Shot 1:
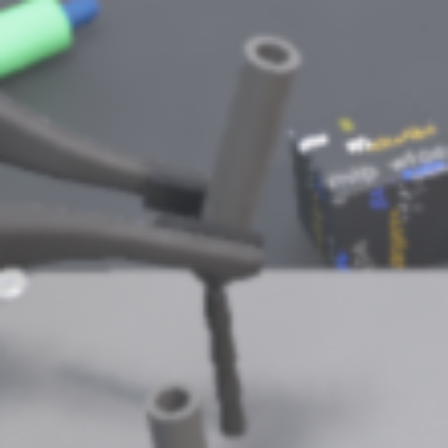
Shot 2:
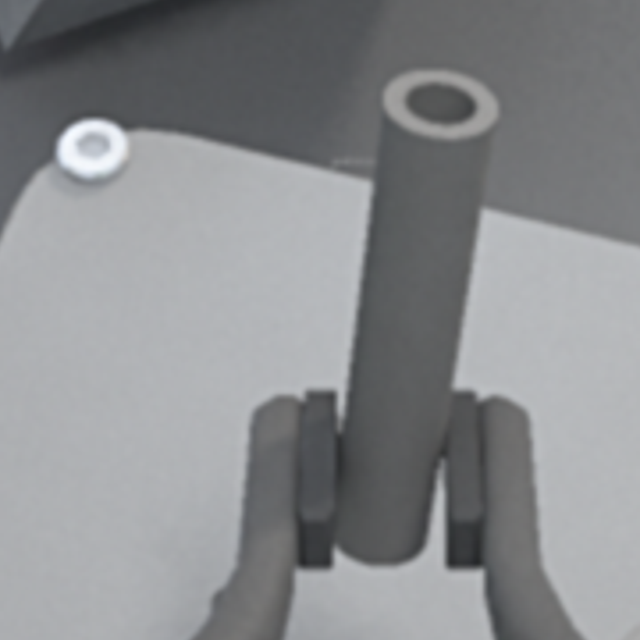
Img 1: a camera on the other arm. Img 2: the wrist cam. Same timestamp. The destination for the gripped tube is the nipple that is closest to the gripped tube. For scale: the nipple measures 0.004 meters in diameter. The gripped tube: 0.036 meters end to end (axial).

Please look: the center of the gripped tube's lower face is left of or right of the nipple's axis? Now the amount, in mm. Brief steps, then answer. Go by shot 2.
Bottom at (378, 534), nipple at (233, 604)
Gap along the axis ≈ 11.4 mm
Pushed straight on, it lands at (373, 608)
Its miss has a component of 140.8 px right
Scale that way ≈ 13.92 px/mm
Offset = 140.8 / 13.92 = 10.1 mm
Final answer: 10.1 mm right

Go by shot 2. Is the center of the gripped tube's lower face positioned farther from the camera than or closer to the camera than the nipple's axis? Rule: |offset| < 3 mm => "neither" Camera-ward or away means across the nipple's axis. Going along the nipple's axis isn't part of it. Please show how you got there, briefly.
Shot 2: bottom at (378, 534), nipple at (233, 604)
Shot 1: bottom at (213, 270), nipple at (214, 287)
Let g be the gap along the axis, d the offset away from shot 2's camera, and s the offset to the right in shot 2
s ≈ 10.1 mm
In shot 2 it looks 4.1 mm out along the axis: 0.44 g + 0.9 d - 0.06 s = 4.1
In shot 1 it looks 2.2 mm out along the axis: 0.76 g + 0.03 d - 0.64 s = 2.2
Solving: g = 11.4 mm, d = -0.4 mm
Final answer: neither

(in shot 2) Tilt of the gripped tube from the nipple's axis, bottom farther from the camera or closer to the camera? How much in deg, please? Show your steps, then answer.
If it were straight, the gripped tube would be seen about 28° from end-on
It's seen about 45° from end-on
Its tail end leans 45 - 28 = 17° farther from the camera, so its bottom points closer to the camera
Final answer: 17 degrees closer

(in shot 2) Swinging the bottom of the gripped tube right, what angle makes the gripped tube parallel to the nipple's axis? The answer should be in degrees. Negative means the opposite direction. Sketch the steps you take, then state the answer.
Bottom at (378, 534)
30 mm back along its center line: (428, 186)
If it were straight, that would be at (393, 293)
The difference has a component of 38.5 px right
At about 16.72 px/mm, that's 38.5 / 16.72 = 2.3 mm
Its tail end leans asin(2.3 / 30) = 4° that way, so its bottom points left
Final answer: 4
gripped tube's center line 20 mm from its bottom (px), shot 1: (244, 155)
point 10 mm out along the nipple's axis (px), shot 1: (206, 232)
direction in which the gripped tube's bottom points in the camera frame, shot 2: [-0.12, 0.80, 0.59]
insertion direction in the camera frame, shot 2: [-0.06, 0.59, 0.81]
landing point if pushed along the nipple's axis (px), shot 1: (222, 334)

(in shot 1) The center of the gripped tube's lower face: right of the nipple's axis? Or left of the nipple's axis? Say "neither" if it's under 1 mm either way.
neither
